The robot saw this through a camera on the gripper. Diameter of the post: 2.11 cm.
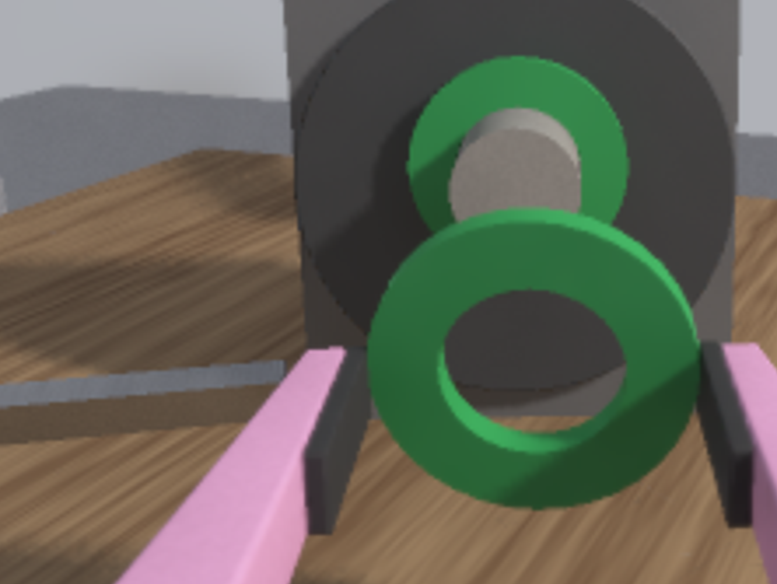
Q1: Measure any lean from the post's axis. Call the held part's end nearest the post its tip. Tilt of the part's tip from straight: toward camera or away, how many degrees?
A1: Toward, 8°

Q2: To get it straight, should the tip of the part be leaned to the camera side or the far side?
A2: Lean it 8° to the far side.

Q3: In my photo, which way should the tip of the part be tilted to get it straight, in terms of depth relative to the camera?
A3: Away from the camera

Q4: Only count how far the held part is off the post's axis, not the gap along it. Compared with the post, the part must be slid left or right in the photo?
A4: Left

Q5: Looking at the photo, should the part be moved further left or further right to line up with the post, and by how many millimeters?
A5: Further left, 4 mm

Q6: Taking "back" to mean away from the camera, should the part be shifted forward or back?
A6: forward

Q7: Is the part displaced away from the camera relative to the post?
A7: Yes
